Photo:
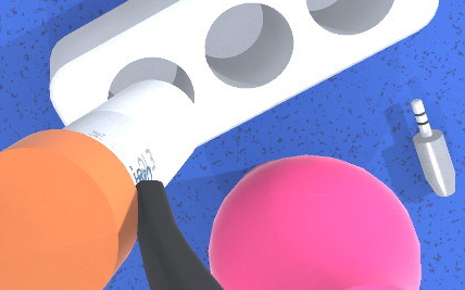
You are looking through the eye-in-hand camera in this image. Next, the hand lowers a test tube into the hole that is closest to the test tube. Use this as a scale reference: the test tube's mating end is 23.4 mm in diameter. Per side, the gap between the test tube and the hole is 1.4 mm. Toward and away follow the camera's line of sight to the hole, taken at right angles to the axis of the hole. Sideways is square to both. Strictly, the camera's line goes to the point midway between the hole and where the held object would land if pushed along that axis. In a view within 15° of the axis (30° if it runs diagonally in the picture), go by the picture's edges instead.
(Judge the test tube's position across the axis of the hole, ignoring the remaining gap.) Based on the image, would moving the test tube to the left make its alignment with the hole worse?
Yes
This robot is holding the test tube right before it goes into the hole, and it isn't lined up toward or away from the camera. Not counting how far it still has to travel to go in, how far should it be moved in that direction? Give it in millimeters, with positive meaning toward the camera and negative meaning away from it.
-6.3 mm
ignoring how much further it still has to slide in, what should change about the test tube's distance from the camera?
make it farther
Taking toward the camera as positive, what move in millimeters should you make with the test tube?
-6.3 mm
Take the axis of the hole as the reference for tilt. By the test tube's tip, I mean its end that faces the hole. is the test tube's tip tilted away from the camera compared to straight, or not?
yes
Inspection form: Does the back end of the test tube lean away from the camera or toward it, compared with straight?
The back end leans 13.1° toward the camera.
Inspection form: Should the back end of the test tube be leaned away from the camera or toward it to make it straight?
The back end should be leaned 13.1° away from the camera.
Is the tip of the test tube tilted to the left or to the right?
The tip is tilted to the right.
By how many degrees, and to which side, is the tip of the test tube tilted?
16.7° to the right
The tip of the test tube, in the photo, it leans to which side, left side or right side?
right
